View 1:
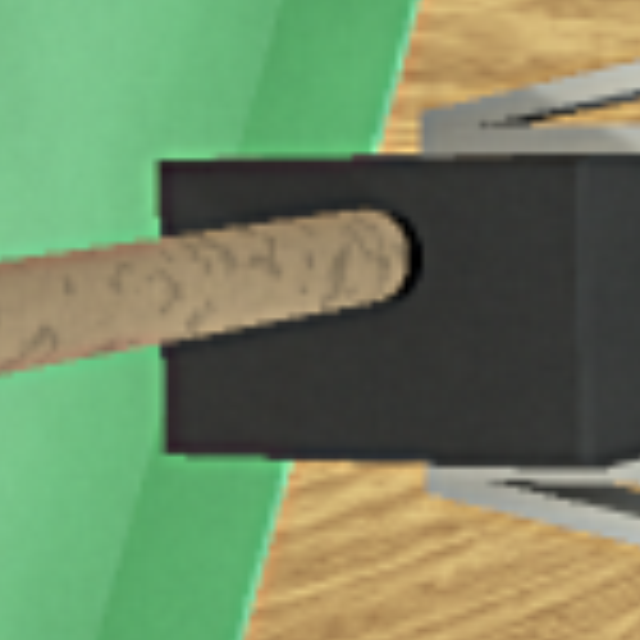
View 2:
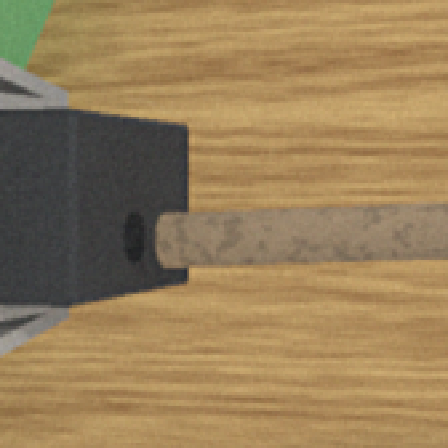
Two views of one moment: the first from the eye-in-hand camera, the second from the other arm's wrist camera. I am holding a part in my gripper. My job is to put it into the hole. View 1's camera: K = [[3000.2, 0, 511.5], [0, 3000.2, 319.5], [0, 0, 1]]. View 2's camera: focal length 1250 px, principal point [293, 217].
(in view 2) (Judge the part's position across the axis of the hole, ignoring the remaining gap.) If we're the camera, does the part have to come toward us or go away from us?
away from us
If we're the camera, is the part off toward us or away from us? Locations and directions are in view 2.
toward us
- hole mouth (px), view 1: [381, 256]
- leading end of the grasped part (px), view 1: [367, 255]
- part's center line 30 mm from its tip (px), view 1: [109, 299]
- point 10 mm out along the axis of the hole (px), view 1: [307, 263]
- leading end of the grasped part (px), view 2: [165, 240]
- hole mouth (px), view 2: [134, 237]
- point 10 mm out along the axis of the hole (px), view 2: [215, 238]
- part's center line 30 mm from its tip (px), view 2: [425, 231]
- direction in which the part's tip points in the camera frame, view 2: [-0.96, 0.04, 0.27]
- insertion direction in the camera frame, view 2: [-0.96, 0.00, 0.28]
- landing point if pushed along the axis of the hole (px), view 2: [129, 240]
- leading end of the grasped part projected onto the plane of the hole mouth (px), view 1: [399, 252]
